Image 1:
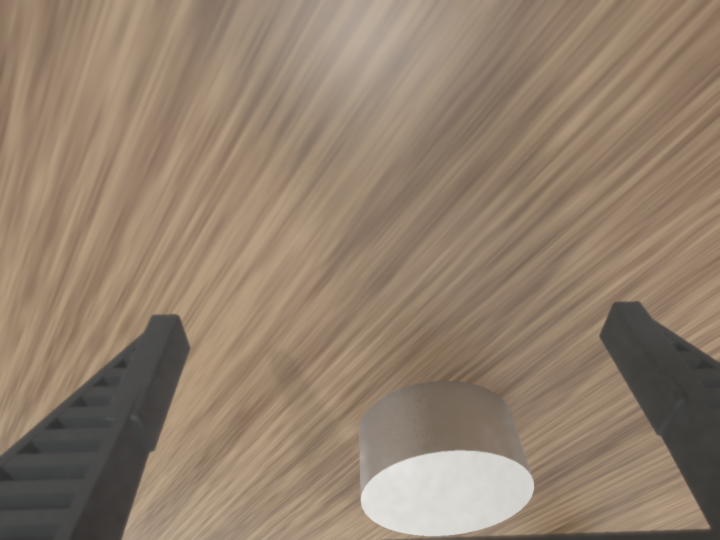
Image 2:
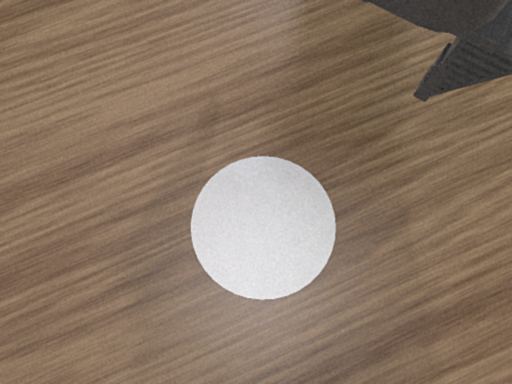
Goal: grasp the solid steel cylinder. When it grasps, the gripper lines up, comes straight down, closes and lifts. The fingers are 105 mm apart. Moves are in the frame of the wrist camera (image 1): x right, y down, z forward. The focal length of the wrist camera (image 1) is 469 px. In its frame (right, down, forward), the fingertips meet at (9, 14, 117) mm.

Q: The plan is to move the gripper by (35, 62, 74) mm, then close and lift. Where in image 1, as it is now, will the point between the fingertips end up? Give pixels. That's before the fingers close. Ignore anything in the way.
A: (468, 456)

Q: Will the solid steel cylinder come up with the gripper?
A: Yes.
